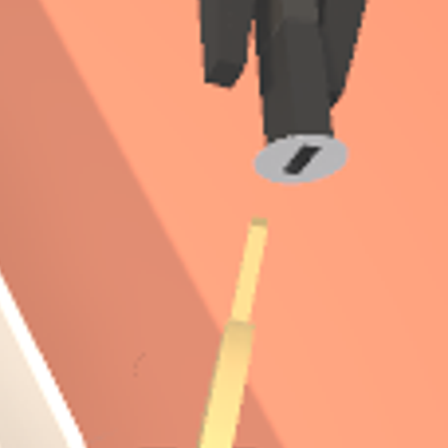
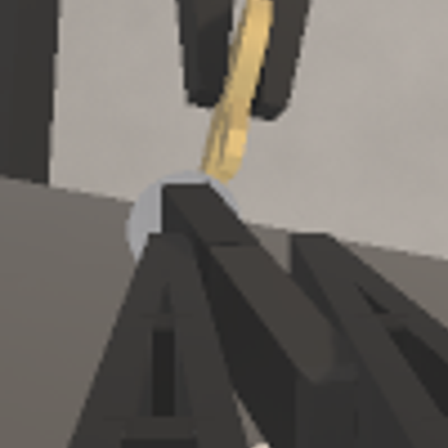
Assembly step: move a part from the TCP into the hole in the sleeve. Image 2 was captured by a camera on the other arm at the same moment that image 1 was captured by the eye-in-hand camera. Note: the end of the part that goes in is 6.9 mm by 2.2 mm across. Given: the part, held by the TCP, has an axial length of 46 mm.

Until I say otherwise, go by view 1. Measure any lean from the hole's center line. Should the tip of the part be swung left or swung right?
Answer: It should be swung left.
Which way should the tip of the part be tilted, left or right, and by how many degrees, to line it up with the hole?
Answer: Left, 14 degrees
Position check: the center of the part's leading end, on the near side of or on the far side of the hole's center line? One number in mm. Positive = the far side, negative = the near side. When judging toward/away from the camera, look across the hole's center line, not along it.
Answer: -6.7
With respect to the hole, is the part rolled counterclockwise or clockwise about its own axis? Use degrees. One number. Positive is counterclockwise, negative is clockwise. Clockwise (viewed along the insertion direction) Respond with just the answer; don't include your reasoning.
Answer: 14
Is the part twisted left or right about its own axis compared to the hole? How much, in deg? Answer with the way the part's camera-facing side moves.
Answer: 14° left
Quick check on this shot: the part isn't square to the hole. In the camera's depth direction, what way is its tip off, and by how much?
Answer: Away from the camera, 8°
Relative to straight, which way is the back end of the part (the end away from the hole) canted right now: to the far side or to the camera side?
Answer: Camera side
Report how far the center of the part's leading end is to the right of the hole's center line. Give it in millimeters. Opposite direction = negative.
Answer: -6.3
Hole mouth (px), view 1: (300, 159)
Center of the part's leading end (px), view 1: (259, 221)
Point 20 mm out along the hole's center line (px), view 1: (316, 293)
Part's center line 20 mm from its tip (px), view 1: (230, 357)
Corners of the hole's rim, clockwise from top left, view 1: (302, 144), (321, 146), (299, 174), (280, 172)
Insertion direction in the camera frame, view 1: [-0.02, -0.91, 0.40]
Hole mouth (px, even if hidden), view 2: (184, 227)
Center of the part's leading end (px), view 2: (231, 163)
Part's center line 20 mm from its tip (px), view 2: (233, 117)
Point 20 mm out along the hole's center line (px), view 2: (146, 174)
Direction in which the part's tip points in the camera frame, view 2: [-0.11, 0.22, -0.97]
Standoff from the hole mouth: 12.1 mm
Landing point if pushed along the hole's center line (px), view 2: (260, 194)
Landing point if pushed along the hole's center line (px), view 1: (251, 140)
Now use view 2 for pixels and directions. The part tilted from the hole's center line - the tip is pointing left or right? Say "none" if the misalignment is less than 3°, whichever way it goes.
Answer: Left
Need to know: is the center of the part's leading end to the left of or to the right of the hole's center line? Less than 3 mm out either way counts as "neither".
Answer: Right
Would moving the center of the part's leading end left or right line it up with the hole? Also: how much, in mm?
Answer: 8.6 mm left
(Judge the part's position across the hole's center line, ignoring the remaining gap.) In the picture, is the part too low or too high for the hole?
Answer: It's too high in the picture.
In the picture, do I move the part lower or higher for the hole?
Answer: Move it lower in the picture.
